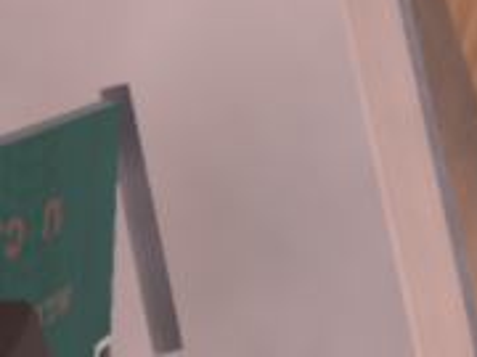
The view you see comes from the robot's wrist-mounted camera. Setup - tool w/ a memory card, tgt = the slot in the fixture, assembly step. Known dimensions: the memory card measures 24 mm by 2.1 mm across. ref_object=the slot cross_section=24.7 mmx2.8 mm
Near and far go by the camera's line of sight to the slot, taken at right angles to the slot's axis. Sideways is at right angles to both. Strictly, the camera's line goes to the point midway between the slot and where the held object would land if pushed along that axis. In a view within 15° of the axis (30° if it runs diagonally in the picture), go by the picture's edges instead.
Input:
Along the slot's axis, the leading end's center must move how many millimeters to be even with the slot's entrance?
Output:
6.4 mm
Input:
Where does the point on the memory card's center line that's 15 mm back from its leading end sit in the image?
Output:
(17, 292)
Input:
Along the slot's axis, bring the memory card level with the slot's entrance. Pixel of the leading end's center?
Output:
(141, 220)
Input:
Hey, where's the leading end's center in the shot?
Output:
(103, 241)
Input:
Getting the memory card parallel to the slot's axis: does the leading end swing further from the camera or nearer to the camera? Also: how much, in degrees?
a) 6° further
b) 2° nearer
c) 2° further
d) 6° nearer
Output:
d
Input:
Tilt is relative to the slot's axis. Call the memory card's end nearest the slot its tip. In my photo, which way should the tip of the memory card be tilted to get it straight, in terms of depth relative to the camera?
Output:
Toward the camera
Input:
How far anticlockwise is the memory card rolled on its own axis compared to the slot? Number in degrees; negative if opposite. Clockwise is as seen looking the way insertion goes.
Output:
-13
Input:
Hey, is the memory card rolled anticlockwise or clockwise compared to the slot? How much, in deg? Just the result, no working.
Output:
clockwise, 13°
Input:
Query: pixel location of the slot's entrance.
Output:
(141, 218)
